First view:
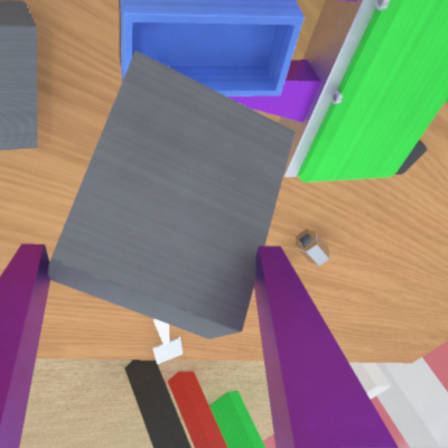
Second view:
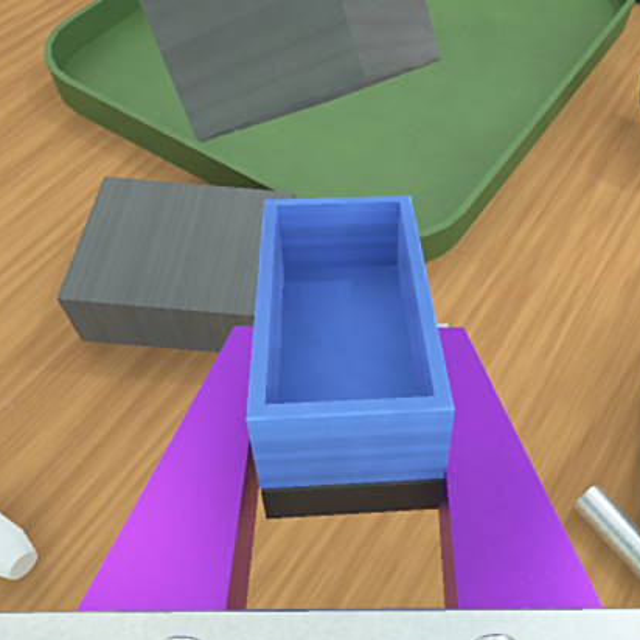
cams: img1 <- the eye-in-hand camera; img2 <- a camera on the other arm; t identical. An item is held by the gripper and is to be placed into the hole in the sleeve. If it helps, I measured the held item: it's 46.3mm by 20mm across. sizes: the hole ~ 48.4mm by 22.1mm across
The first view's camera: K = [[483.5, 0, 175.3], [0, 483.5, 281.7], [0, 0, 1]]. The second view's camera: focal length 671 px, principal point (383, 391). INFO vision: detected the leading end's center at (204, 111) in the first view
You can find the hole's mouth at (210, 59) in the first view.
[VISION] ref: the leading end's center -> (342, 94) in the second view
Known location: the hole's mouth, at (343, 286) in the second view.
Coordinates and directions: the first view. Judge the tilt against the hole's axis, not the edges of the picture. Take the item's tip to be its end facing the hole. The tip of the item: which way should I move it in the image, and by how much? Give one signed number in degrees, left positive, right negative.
28°

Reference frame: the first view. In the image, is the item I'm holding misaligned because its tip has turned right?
Yes

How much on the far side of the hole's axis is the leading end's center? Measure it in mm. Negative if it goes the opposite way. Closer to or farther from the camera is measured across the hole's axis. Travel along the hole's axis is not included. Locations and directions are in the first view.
-3

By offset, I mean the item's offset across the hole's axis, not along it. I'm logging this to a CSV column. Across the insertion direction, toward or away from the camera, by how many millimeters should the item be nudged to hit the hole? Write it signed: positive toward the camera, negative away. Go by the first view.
-3

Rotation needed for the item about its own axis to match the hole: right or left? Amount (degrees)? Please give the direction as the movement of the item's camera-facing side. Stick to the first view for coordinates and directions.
Left, 15°

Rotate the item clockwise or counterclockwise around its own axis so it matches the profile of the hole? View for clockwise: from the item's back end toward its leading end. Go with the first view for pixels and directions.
Counterclockwise

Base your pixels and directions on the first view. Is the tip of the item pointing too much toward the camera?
Yes

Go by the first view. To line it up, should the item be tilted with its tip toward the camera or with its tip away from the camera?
Tilt it 9° with its tip away from the camera.

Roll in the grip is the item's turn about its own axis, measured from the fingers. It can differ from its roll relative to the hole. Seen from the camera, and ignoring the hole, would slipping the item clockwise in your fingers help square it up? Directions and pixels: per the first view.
No

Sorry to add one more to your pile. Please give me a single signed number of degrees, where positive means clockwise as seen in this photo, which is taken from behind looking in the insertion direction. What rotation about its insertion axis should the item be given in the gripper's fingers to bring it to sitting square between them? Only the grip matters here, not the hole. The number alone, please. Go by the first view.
-17

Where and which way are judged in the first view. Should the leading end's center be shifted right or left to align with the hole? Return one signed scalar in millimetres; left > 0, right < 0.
-6

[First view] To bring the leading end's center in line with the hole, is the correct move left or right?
Right
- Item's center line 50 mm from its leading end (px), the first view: (149, 276)
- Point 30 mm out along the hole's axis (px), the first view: (228, 121)
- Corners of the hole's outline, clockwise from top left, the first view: (132, 22), (295, 24), (275, 90), (131, 91)
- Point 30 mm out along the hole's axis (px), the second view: (336, 88)
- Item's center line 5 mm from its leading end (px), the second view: (329, 54)
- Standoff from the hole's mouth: 27 mm
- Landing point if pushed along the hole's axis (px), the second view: (347, 261)
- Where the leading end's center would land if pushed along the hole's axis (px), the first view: (190, 56)
